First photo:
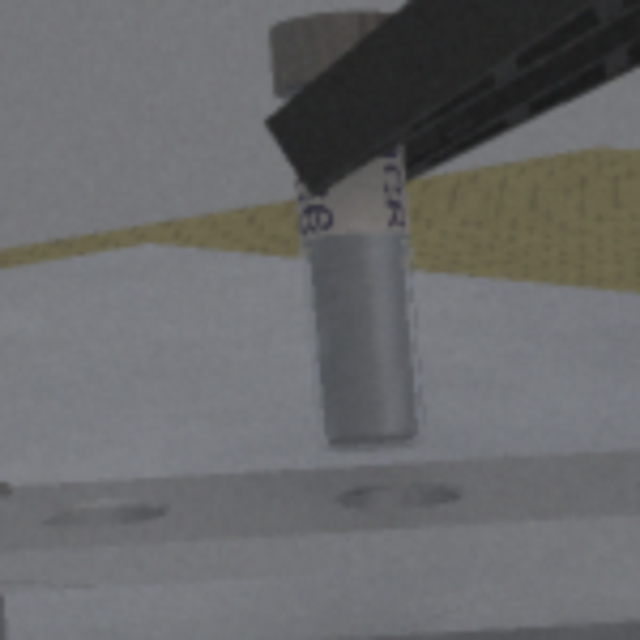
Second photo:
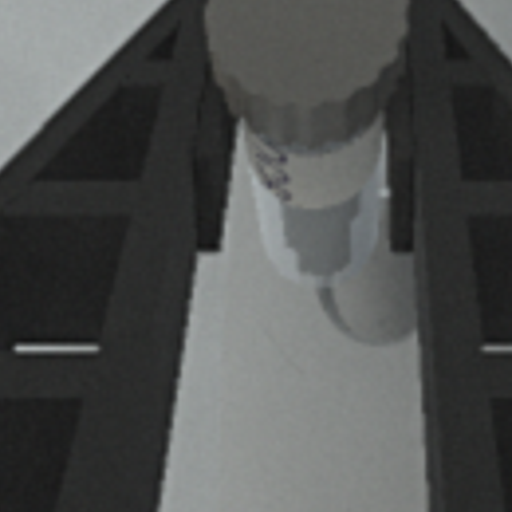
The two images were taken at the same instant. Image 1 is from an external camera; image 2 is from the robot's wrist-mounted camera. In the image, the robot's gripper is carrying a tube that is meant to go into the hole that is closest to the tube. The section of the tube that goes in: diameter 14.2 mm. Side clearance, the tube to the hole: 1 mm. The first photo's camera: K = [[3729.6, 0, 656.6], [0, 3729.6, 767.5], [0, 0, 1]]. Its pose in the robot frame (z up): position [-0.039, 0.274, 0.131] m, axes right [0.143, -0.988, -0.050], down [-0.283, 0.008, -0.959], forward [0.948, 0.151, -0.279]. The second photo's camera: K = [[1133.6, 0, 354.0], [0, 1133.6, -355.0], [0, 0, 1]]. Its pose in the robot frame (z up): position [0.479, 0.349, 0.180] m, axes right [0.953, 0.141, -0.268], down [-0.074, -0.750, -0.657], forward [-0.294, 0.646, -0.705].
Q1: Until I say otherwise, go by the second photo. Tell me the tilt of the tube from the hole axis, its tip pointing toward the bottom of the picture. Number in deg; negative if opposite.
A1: 2

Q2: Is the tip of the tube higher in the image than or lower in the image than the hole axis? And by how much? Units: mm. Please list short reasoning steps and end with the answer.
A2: Tip at [320, 225], hole at [382, 264]
Gap along the axis ≈ 7.8 mm
Pushed straight in, it lands at [338, 244]
Its miss has a component of 24.1 px toward the top of the picture
Scale that way ≈ 8.78 px/mm
Offset = 24.1 / 8.78 = 2.7 mm
So: higher, 2.7 mm

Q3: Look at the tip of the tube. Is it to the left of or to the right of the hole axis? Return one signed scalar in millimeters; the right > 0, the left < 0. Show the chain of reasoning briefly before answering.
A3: Tip at [320, 225], hole at [382, 264]
Gap along the axis ≈ 7.8 mm
Pushed straight in, it lands at [338, 244]
Its miss has a component of 44.8 px to the left
Scale that way ≈ 7.74 px/mm
Offset = 44.8 / 7.74 = 5.8 mm
So: -5.8

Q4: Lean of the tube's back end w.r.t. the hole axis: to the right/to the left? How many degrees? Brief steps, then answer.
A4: Tip at [320, 225]
50 mm back along its center line: [308, 34]
If it were straight, that would be at [160, 62]
The difference has a component of 140.8 px to the right
At about 10.5 px/mm, that's 140.8 / 10.5 = 13.4 mm
Its back end leans asin(13.4 / 50) = 16° that way, so its tip points to the left
So: right, 16°
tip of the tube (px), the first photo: [373, 447]
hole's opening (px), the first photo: [401, 495]
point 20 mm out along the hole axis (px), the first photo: [390, 346]
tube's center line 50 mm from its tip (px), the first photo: [340, 65]
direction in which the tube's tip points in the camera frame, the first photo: [0.09, 1.00, 0.01]
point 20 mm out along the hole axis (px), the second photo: [337, 215]
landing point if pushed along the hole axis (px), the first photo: [377, 506]

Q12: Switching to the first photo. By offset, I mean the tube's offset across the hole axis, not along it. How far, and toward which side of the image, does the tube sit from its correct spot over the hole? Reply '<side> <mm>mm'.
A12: left 3.2mm

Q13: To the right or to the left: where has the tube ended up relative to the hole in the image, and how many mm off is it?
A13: To the left, 3.2 mm
